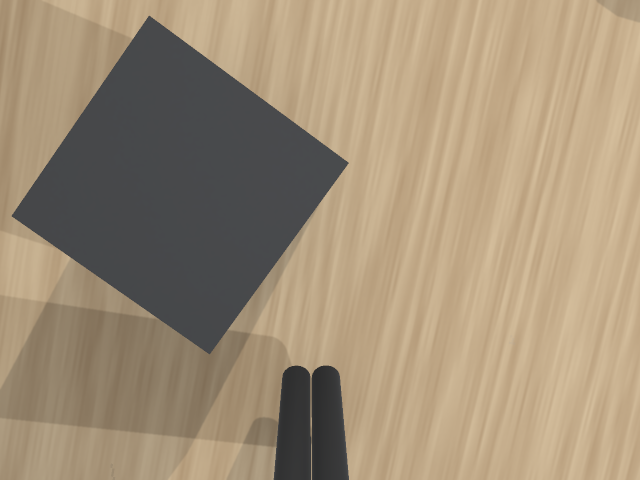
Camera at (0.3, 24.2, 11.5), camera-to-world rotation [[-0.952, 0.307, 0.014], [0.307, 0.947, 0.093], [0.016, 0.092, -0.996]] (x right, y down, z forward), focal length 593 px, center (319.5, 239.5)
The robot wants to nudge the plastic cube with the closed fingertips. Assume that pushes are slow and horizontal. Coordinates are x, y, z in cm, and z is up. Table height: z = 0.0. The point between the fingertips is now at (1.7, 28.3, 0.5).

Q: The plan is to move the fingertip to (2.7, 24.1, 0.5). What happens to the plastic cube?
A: It slides, and turns clockwise by about 35° (seen from above).

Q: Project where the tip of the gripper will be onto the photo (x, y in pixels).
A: (185, 219)

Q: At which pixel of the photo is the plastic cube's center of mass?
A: (202, 188)

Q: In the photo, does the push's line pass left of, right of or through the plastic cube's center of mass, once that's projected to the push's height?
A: Left of it
